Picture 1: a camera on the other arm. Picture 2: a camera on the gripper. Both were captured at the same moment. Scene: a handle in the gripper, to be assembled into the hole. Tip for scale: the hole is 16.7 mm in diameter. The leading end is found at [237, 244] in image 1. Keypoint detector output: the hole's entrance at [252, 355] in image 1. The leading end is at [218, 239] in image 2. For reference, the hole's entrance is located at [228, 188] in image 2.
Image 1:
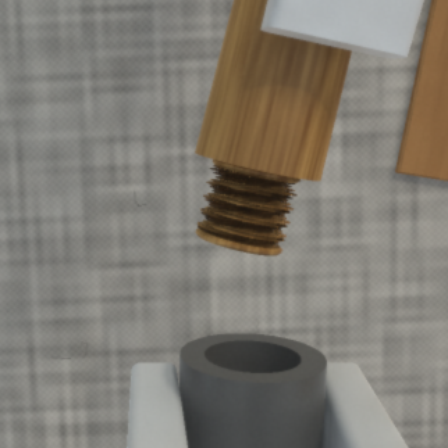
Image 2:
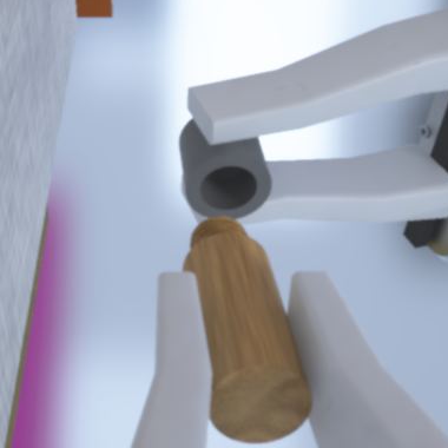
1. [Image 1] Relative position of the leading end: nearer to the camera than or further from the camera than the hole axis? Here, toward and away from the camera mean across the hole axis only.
further

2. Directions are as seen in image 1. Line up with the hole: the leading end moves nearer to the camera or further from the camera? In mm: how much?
nearer, 4.7 mm

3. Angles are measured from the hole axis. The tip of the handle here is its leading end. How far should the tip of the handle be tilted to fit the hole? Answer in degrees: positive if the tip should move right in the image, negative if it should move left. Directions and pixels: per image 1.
+12°

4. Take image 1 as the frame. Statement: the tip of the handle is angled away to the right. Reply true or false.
false

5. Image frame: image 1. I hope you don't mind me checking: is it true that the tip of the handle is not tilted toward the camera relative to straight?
No

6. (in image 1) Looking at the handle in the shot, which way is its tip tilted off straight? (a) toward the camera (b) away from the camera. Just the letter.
a

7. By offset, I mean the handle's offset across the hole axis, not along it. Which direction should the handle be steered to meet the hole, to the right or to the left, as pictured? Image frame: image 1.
It should be steered to the right.

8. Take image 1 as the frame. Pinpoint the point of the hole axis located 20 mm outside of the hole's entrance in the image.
[256, 244]

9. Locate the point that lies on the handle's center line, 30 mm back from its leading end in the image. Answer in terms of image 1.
[279, 75]

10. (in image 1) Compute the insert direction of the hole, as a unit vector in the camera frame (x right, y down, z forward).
[0.00, 0.98, 0.19]

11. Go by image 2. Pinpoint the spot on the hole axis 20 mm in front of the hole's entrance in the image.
[239, 236]

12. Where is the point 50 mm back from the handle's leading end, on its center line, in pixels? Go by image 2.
[251, 370]

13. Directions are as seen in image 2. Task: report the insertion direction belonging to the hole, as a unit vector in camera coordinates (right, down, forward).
[-0.02, -0.61, 0.80]

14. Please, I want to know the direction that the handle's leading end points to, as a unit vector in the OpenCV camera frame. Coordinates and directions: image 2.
[-0.01, -0.43, 0.90]

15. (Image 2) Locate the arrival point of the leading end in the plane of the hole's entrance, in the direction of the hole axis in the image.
[210, 194]

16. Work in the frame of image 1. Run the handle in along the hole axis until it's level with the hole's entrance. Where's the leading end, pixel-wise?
[234, 346]
